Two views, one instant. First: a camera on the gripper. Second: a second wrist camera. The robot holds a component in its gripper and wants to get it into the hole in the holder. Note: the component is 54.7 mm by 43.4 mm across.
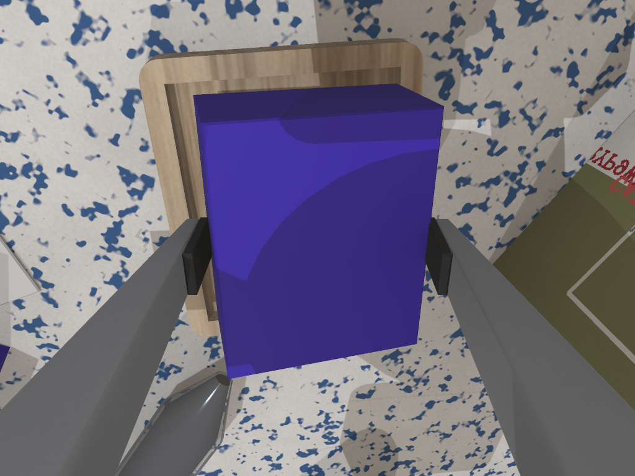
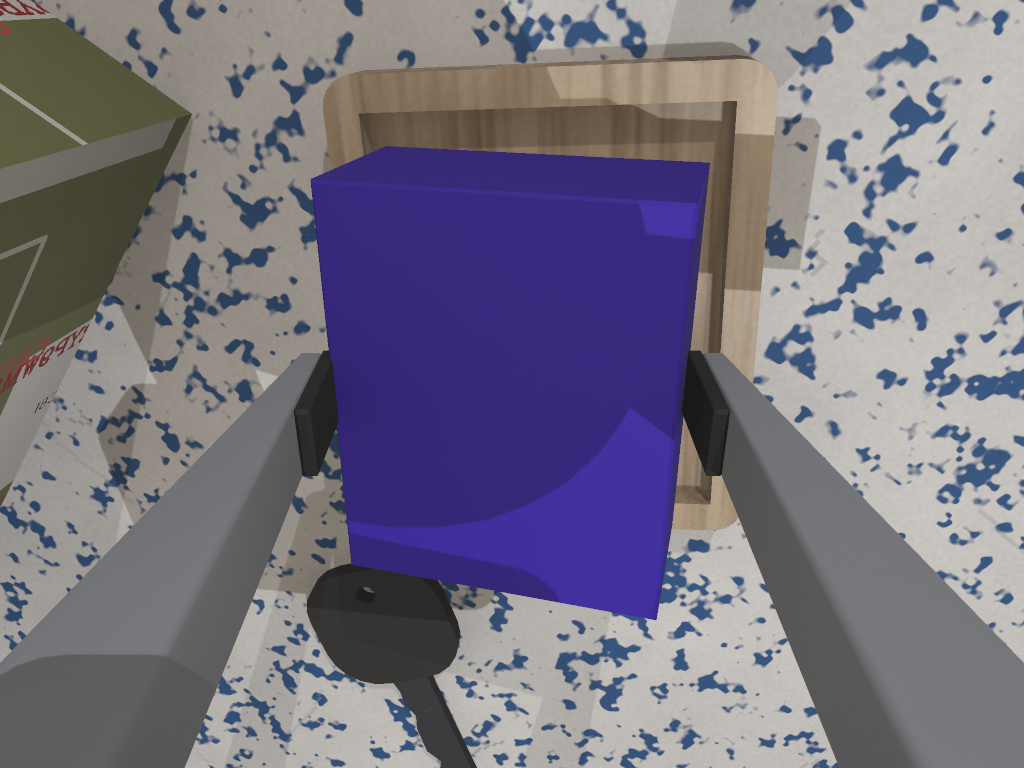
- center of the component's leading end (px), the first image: (301, 208)
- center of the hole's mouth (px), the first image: (294, 207)
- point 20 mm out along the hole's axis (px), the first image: (303, 246)
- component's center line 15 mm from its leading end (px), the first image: (318, 237)
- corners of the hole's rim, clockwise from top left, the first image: (164, 84), (400, 66), (394, 300), (208, 321)
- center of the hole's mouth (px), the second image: (548, 324)
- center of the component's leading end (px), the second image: (538, 345)
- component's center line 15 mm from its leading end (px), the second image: (510, 389)
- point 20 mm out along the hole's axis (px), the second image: (534, 381)
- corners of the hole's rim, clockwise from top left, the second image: (358, 113), (737, 100), (710, 504), (404, 494)
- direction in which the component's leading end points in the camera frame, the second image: [0.26, -0.42, 0.87]
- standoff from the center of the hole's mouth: 4.4 mm
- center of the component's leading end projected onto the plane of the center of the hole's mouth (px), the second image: (540, 334)
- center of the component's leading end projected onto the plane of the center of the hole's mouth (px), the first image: (299, 200)
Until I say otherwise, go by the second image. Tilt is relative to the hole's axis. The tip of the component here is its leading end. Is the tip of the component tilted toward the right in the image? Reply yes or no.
yes
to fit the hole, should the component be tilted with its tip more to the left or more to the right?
left
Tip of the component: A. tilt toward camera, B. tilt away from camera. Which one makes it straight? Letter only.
B
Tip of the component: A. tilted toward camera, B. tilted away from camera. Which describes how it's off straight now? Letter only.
A
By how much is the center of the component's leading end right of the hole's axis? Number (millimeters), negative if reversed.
-0.8
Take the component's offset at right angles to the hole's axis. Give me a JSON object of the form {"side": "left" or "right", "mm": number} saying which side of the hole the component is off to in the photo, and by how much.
{"side": "left", "mm": 0.8}
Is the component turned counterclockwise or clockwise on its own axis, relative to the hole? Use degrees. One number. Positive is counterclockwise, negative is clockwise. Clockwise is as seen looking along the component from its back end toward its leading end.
-3
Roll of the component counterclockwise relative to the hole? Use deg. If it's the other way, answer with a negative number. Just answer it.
-3
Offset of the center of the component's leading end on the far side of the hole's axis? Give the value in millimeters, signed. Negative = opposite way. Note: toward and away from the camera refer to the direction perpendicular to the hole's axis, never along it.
1.8
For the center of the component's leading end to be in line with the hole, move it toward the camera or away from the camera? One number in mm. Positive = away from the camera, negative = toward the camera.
-1.8
